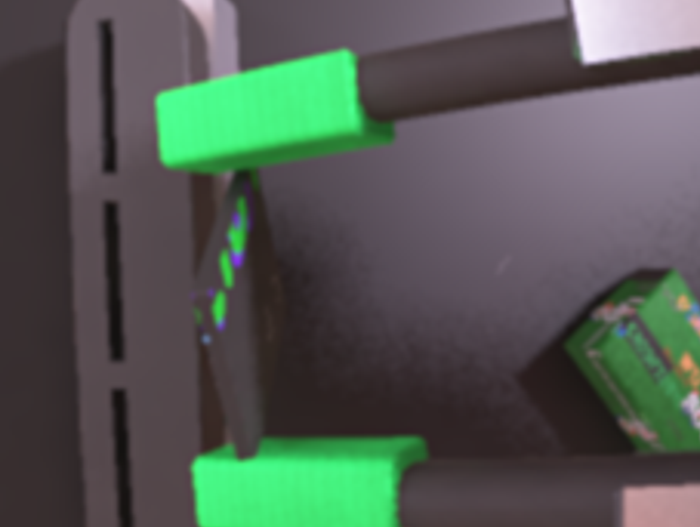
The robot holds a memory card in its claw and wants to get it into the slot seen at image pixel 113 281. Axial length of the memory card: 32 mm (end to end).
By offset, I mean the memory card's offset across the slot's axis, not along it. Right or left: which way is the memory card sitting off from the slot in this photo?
right
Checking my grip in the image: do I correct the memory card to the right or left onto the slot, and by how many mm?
Left, 24.1 mm
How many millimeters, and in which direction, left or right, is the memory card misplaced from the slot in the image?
24.1 mm, right
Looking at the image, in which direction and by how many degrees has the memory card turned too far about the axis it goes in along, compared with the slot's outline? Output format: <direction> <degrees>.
counterclockwise 3
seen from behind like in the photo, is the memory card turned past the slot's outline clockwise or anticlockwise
anticlockwise
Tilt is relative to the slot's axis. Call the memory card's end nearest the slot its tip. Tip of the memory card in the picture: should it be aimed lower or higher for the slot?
lower
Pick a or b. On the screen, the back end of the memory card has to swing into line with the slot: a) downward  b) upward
b
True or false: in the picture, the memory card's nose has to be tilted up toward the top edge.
False
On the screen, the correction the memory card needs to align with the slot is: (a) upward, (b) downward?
(b) downward
